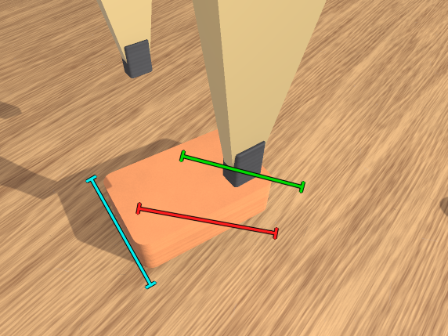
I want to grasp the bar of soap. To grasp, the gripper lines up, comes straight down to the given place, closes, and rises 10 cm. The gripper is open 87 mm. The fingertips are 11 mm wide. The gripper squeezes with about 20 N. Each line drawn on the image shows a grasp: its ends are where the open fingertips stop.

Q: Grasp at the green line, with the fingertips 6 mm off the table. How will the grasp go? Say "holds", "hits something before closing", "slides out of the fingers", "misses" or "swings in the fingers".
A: slides out of the fingers
